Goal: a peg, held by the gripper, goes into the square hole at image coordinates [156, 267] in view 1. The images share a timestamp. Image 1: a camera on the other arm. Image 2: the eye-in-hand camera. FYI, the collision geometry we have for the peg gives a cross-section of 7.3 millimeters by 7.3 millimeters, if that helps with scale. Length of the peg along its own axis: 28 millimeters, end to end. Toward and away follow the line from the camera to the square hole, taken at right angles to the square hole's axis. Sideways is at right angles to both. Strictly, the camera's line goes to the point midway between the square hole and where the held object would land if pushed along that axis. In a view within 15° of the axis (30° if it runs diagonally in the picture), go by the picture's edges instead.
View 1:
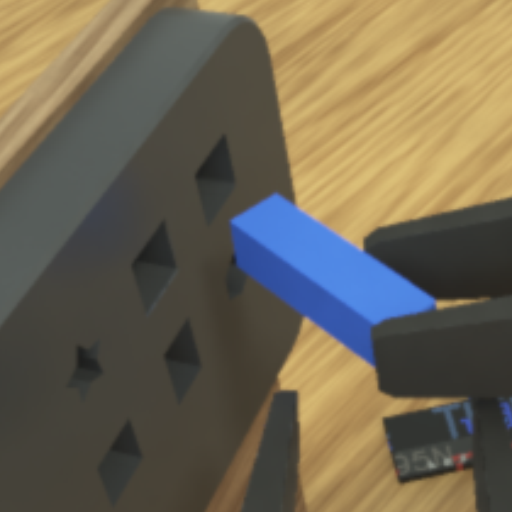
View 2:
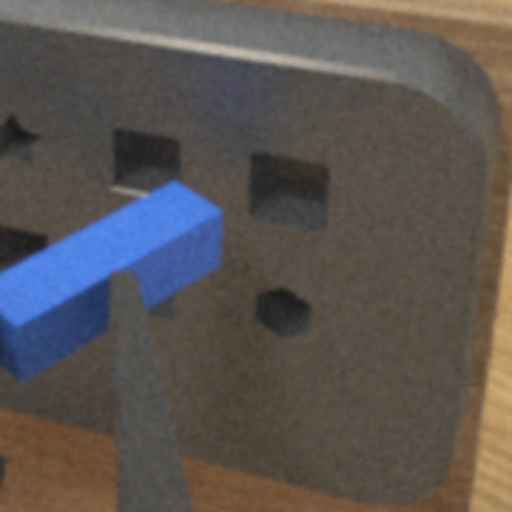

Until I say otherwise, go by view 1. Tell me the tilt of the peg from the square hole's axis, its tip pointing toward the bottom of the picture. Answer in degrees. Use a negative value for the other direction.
-19
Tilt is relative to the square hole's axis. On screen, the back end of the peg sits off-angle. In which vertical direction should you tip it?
Up
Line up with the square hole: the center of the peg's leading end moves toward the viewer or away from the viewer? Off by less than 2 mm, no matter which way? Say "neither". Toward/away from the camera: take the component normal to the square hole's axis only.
Toward
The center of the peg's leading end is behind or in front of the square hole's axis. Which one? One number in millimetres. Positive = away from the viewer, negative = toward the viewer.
6.4
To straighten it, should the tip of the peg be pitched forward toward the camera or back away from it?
The tip should be pitched forward toward the camera.
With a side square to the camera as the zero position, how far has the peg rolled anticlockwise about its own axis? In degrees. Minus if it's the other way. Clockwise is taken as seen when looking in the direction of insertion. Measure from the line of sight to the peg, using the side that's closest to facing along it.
-34
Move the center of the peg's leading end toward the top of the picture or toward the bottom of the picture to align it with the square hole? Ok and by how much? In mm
Down, 6.8 mm
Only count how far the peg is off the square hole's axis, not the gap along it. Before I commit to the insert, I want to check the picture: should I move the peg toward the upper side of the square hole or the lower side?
Move it toward the lower side in the picture.
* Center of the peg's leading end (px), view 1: (255, 229)
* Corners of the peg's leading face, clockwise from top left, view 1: (228, 220), (275, 192), (281, 237), (236, 265)
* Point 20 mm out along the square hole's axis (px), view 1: (309, 297)
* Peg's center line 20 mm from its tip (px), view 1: (366, 307)
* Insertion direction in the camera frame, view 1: [-0.94, -0.16, 0.30]
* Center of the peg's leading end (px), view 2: (198, 222)
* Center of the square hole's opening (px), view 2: (145, 165)
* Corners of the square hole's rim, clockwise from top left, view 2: (111, 128), (179, 140), (179, 201), (113, 188)
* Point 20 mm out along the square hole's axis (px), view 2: (79, 261)
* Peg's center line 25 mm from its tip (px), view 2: (18, 323)
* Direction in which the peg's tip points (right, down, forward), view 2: [0.77, -0.35, 0.54]
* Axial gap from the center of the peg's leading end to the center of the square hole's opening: 9.0 mm
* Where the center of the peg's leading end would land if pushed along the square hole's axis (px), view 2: (223, 179)
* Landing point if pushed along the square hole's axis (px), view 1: (190, 217)
